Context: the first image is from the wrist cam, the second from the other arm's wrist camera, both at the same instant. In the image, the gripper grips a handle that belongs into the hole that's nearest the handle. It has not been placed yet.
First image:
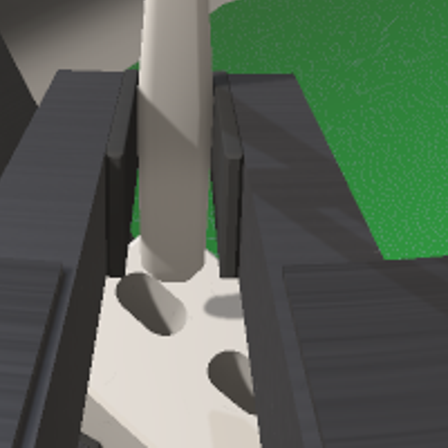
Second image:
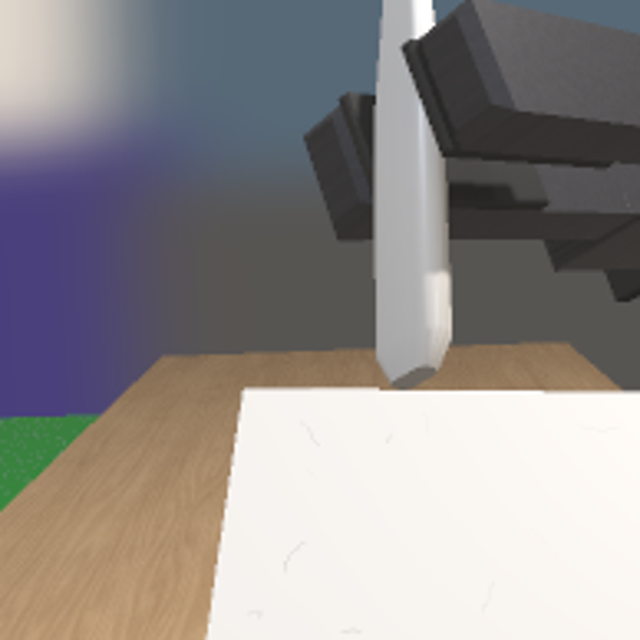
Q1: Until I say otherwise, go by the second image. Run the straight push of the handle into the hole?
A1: Not yet. Tilt the handle's tail end 3 degrees right and 15 degrees farther from the camera, pivoting on its leading end. Roll it 40 degrees clockwise, as seen from its tail end. Then slide it straight in.
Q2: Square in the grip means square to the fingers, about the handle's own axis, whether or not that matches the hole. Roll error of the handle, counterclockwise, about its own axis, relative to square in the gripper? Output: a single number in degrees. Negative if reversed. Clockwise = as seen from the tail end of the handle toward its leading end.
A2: 0
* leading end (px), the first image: [172, 275]
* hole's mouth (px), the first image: [151, 303]
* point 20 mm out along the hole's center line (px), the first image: [171, 257]
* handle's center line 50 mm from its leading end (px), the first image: [176, 51]
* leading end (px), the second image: [413, 378]
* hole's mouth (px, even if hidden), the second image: [424, 461]
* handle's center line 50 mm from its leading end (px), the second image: [407, 43]
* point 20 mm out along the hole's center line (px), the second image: [427, 323]
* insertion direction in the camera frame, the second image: [-0.02, 0.73, -0.69]
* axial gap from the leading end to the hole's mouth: 12.4 mm
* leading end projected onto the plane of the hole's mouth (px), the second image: [411, 466]
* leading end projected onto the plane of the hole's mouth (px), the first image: [160, 302]
